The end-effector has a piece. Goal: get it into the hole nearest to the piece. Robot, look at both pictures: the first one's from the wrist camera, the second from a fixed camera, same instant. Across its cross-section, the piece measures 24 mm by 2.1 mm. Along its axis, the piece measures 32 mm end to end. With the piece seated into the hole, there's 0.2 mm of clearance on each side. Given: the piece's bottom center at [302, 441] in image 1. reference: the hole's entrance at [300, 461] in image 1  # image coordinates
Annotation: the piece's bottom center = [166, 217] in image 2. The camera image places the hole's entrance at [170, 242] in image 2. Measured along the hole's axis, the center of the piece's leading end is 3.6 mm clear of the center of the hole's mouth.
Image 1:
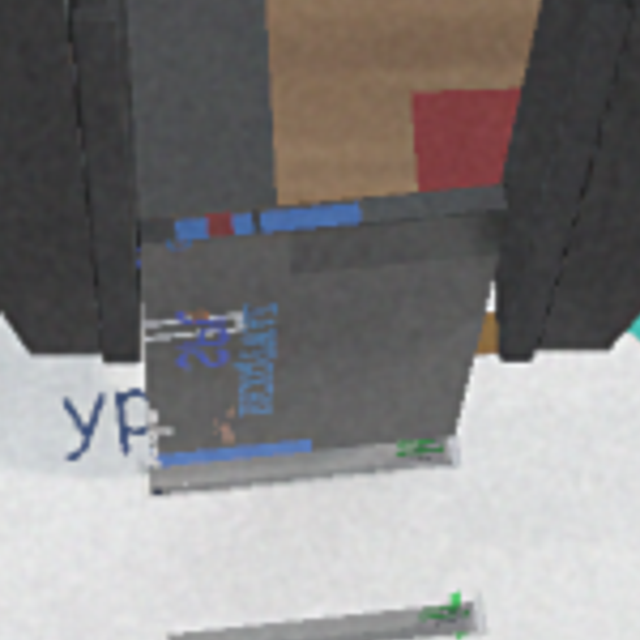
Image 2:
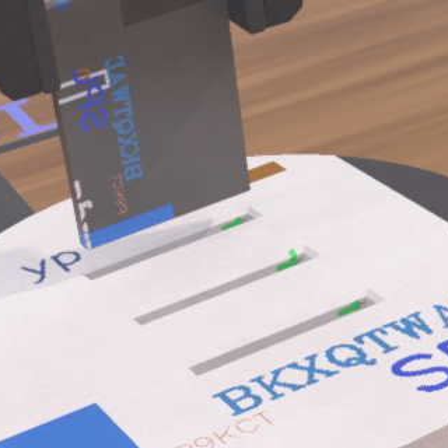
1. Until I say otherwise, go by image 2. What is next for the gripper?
It's lined up and straight, so guide it straight in.
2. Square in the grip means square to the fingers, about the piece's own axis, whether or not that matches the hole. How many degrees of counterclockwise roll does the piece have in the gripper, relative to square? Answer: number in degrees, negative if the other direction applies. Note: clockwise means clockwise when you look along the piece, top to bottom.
6
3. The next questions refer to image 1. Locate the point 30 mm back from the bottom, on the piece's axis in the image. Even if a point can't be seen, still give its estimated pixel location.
[321, 231]
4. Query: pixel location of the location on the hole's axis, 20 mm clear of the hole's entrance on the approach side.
[311, 336]
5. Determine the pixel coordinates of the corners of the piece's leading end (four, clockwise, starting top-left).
[149, 444], [450, 413], [454, 437], [152, 469]
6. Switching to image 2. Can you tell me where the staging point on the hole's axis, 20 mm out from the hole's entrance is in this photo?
[148, 100]
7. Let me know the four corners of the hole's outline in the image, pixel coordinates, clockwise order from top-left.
[83, 270], [246, 208], [256, 215], [91, 277]
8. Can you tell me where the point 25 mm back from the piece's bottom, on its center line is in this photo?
[137, 34]
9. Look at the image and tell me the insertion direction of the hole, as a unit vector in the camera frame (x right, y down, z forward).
[0.15, 0.82, 0.55]
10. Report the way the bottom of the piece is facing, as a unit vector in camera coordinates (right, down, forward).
[0.15, 0.82, 0.55]
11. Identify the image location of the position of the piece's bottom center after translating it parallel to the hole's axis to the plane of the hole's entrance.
[170, 242]
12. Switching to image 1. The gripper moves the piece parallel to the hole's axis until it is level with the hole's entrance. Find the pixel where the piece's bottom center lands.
[300, 461]
